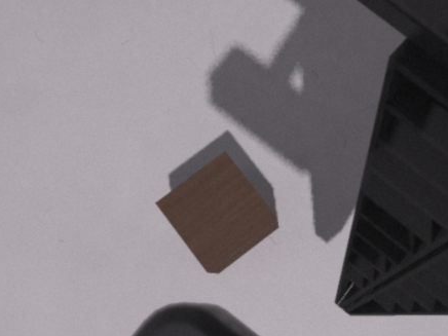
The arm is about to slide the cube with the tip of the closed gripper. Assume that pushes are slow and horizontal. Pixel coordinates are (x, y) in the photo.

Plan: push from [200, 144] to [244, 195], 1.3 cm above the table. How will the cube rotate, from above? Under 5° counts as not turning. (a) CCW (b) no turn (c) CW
c
